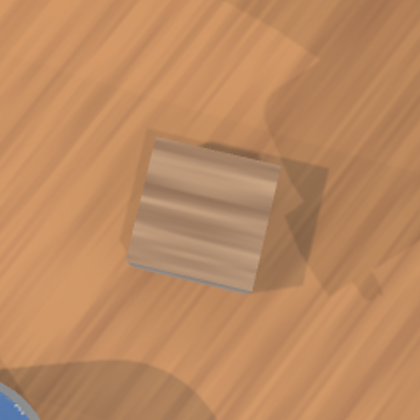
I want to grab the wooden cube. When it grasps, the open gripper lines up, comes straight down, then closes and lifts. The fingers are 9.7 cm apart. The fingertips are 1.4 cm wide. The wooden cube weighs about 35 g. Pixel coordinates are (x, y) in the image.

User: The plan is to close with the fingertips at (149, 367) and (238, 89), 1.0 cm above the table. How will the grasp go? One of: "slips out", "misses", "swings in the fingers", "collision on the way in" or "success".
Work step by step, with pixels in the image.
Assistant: Way in: clear.
The fingers overlap it by 2.8 cm from their tips.
Width at the pads: 3.9 cm
Once gripped, the pads press on it head-on.
Weight: about 35 g
Center of mass: (203, 219), 0.2 cm horizontally from the middle of where it's gripped
The pads can hold that.
Answer: success
